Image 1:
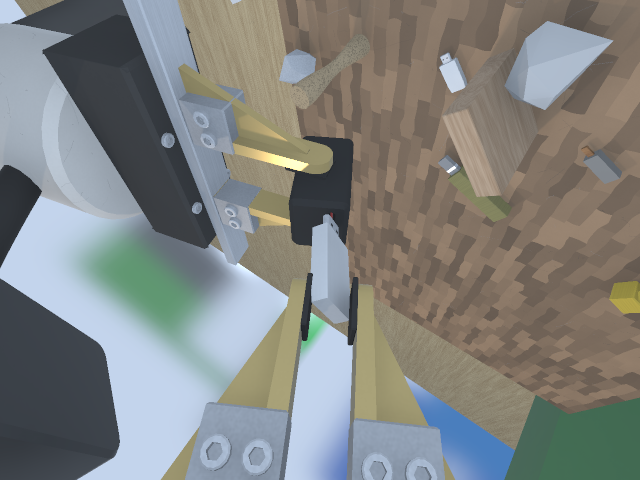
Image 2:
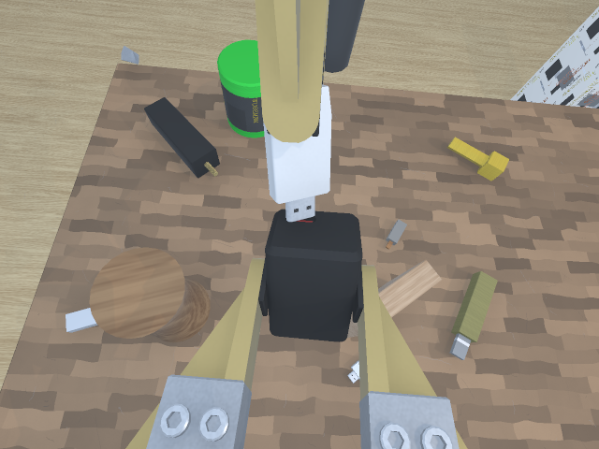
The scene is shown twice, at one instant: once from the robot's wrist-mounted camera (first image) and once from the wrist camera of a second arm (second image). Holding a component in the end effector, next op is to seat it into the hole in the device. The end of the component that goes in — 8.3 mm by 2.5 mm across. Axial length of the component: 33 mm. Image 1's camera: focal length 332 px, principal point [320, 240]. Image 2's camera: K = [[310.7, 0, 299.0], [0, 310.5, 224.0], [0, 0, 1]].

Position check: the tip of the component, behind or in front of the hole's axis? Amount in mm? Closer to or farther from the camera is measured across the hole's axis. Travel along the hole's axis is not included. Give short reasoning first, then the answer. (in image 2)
Image 2: tip at [300, 217], hole at [300, 218]
Image 1: tip at [330, 222], hole at [330, 221]
Let g be the gap along the axis, d the offset away from image 2's camera, and s the offset to the right in image 2
s ≈ 0.0 mm
In image 2 it looks 0.2 mm out along the axis: 0.82 g + 0.58 d = 0.2
In image 1 it looks 0.0 mm across the axis (right is positive): 1.0 d + 0.1 s = 0.0
Solving: g = 0.2 mm, d = 0.0 mm
So: 0.0 mm
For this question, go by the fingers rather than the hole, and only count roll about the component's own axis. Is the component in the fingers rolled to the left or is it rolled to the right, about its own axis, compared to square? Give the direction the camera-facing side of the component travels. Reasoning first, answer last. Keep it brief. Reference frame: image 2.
Across its tip, its midline runs from [286, 221] to [314, 214]
Square in the fingers, that would run from [285, 217] to [315, 218]
So it's rolled about 29° to the right
So: right
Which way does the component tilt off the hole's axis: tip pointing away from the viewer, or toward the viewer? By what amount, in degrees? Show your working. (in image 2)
If it were straight, the component would be seen about 55° from end-on
It's seen about 60° from end-on
Its rear end leans 60 - 55 = 5° away from the viewer, so its tip points toward the viewer
So: 5 degrees toward
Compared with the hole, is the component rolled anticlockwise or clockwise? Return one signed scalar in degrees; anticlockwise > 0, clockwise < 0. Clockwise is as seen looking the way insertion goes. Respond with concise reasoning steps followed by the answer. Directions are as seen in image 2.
Across its tip, its midline runs from [286, 221] to [314, 214]
Matched to the hole, that would run from [285, 217] to [315, 218]
So it's rolled about 29° anticlockwise
So: 29
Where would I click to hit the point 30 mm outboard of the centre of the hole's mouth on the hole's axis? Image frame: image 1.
[322, 304]
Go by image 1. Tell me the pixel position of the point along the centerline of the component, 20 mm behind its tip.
[331, 272]
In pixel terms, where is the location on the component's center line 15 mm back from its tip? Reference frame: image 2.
[299, 165]
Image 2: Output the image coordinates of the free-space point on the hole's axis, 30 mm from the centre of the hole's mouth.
[304, 104]
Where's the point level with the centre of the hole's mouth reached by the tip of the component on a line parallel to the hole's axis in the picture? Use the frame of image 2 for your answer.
[300, 218]
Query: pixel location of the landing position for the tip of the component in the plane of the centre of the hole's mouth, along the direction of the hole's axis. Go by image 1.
[330, 221]
